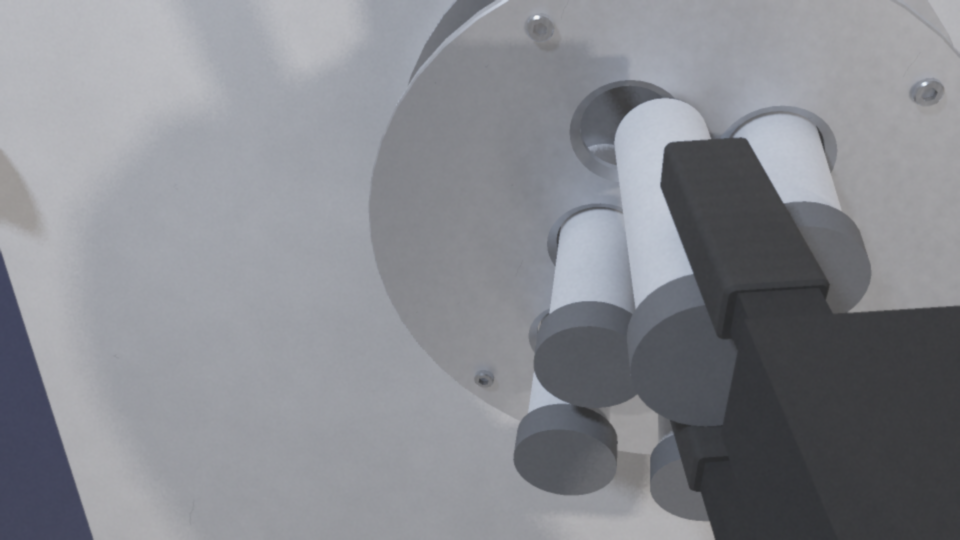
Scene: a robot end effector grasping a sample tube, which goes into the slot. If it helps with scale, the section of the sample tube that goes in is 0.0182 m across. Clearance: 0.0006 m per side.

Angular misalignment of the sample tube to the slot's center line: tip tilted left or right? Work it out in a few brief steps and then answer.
Tip at (660, 139)
50 mm back along its center line: (694, 288)
If it were straight, that would be at (663, 304)
The difference has a component of 30.0 px right
At about 6.72 px/mm, that's 30.0 / 6.72 = 4.5 mm
Its back end leans asin(4.5 / 50) = 5° that way, so its tip points left
Answer: left
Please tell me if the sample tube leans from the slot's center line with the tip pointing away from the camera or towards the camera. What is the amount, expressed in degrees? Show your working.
If it were straight, the sample tube would be seen about 30° from end-on
It's seen about 27° from end-on
Its back end leans 30 - 27 = 3° towards the camera, so its tip points away from the camera
Answer: 3 deg away
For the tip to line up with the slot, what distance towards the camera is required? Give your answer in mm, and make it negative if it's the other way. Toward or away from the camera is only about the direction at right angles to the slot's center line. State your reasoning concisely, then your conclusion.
Tip at (660, 139), slot at (628, 133)
Gap along the axis ≈ 1.0 mm
Pushed straight in, it lands at (660, 136)
Its miss has a component of 3.5 px away from the camera
Scale that way ≈ 4.38 px/mm
Offset = 3.5 / 4.38 = 0.8 mm
Answer: 0.8
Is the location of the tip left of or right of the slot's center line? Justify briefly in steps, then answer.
Tip at (660, 139), slot at (628, 133)
Gap along the axis ≈ 1.0 mm
Pushed straight in, it lands at (660, 136)
Its miss has a component of 32.2 px right
Scale that way ≈ 5.09 px/mm
Offset = 32.2 / 5.09 = 6.3 mm
Answer: right
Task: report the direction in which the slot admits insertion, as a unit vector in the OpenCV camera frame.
[0.15, -0.63, 0.76]
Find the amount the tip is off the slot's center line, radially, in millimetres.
6.4
